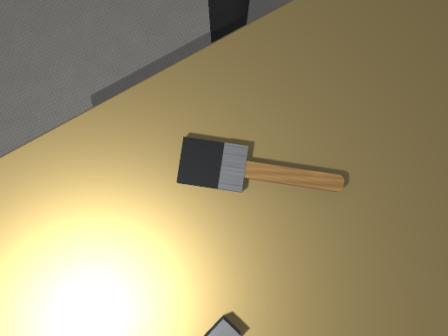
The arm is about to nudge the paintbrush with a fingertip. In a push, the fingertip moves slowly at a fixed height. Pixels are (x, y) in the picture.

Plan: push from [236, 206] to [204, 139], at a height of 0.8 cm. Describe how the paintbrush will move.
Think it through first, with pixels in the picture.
In the picture, it goes mostly up.
The center of mass is at [243, 169].
The push's line passes left of the center of mass.
Pushing up, left of the center of mass, turns it clockwise.
Answer: It slides, and turns clockwise by about 25° (seen from above).
